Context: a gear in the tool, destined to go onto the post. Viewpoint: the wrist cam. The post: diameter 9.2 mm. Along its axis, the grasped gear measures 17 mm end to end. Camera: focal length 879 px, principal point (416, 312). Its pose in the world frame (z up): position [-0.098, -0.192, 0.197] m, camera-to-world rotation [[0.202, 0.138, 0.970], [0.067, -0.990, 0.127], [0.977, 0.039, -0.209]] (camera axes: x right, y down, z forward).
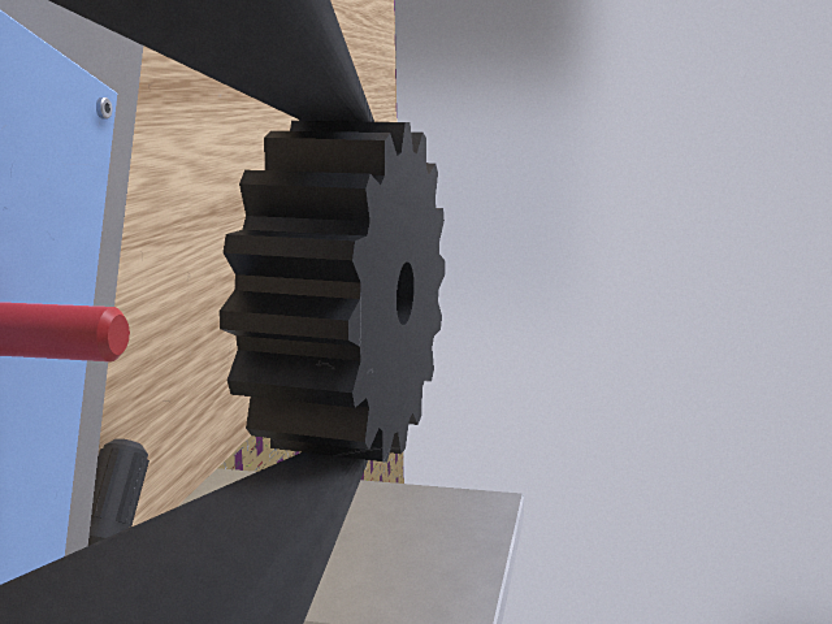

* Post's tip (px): (119, 334)
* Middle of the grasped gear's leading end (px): (297, 286)
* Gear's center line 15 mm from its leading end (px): (390, 292)
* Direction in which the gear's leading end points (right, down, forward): [-0.96, -0.07, 0.26]
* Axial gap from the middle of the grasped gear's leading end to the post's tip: 32.4 mm
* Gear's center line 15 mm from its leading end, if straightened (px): (392, 289)
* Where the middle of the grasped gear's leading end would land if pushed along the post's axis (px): (105, 279)

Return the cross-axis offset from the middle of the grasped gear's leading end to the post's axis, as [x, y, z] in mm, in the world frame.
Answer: [5.9, -8.3, 0.0]

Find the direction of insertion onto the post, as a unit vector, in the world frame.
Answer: [0.00, 0.00, -1.00]

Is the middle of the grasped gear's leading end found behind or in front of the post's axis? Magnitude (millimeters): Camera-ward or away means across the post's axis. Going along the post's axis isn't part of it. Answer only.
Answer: In front, 4.8 mm

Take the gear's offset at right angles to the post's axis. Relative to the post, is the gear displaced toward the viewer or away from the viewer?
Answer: Toward the viewer

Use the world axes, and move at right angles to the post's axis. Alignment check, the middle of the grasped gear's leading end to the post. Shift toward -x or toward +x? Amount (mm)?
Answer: +x, 5.9 mm

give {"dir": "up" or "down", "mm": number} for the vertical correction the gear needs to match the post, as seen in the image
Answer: {"dir": "down", "mm": 8.9}

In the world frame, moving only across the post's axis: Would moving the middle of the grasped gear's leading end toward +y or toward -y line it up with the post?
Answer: -y

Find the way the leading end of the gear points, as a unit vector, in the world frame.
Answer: [0.05, 0.04, -1.00]

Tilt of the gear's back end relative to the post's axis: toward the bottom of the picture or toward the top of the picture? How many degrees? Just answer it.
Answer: Down, 2°

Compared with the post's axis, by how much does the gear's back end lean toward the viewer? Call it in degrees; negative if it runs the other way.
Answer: 3

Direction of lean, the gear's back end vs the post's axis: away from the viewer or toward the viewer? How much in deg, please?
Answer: Toward, 3°
